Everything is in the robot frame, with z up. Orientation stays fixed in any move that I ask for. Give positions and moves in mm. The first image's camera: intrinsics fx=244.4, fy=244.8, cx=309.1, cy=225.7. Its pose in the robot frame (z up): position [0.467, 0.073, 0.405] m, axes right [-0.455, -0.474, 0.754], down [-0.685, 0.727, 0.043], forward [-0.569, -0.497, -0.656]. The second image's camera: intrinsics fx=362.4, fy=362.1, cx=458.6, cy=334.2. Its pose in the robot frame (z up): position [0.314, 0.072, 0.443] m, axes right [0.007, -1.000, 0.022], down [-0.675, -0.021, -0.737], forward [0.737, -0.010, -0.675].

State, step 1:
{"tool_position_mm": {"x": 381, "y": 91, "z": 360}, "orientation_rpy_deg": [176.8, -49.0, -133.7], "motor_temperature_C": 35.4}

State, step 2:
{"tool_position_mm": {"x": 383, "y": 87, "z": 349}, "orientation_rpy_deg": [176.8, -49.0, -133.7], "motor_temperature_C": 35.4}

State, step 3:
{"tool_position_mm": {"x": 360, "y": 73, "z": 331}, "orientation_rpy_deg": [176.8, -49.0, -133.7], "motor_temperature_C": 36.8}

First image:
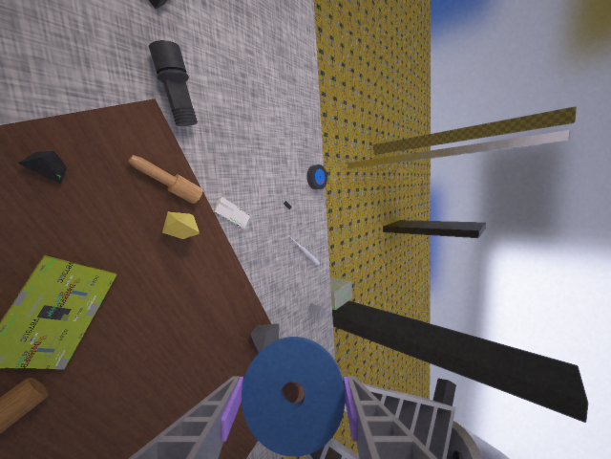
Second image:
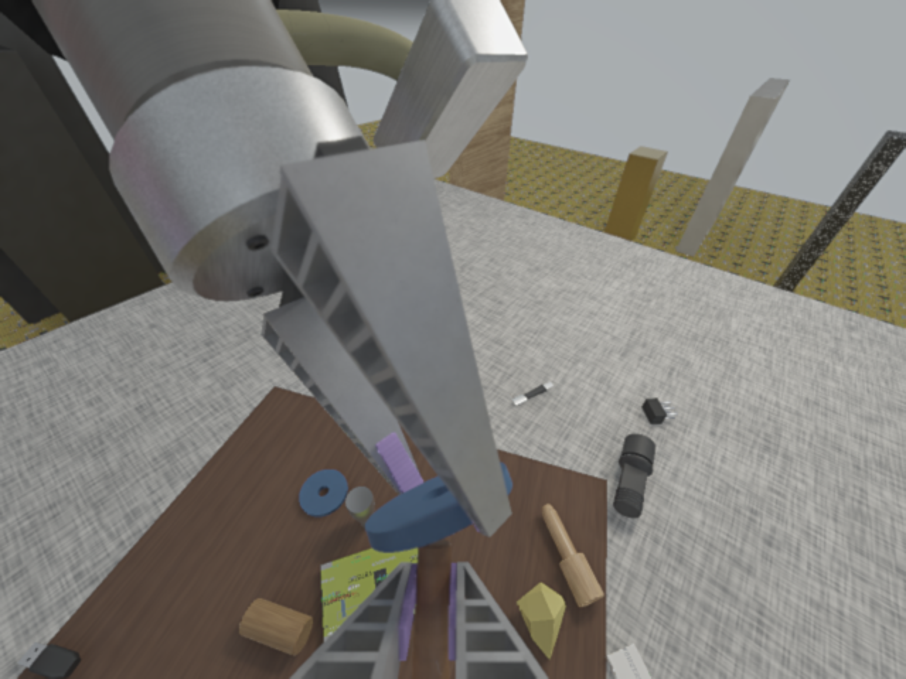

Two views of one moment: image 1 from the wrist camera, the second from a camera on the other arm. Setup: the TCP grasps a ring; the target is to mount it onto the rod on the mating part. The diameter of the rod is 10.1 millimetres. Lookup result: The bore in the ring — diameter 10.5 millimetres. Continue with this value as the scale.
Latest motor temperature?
36.8 C
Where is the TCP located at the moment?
{"x": 360, "y": 73, "z": 331}
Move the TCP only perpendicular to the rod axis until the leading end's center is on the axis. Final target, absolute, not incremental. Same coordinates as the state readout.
{"x": 361, "y": 75, "z": 329}
